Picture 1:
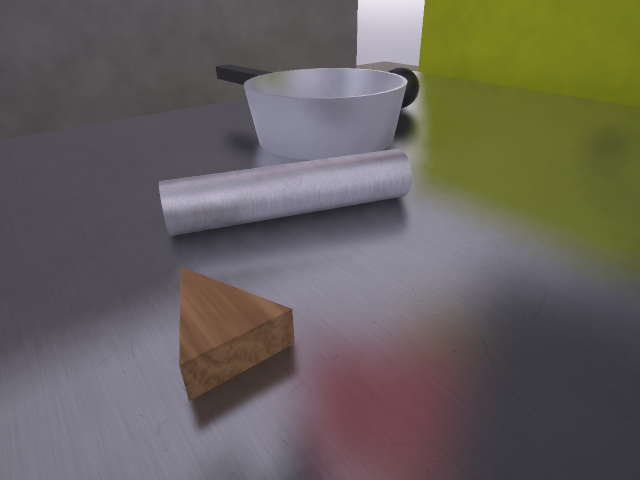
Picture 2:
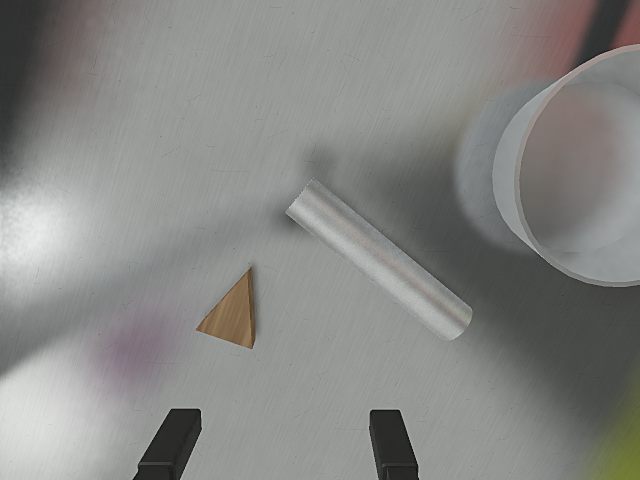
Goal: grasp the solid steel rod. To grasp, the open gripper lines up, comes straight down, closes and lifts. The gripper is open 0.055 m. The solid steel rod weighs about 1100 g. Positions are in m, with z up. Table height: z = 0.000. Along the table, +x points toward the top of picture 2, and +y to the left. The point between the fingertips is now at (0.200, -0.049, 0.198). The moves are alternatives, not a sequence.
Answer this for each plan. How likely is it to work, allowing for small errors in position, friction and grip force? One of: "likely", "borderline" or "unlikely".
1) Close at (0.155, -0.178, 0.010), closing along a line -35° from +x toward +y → unlikely
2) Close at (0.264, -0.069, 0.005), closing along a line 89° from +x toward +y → unlikely
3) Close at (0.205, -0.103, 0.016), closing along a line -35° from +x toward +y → borderline
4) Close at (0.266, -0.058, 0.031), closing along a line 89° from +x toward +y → unlikely
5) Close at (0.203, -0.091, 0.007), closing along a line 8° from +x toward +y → unlikely
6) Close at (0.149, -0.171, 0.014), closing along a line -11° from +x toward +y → unlikely
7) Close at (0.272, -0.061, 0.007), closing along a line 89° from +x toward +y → unlikely
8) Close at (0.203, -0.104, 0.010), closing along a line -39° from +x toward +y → likely
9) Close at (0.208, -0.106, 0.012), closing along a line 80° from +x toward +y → unlikely
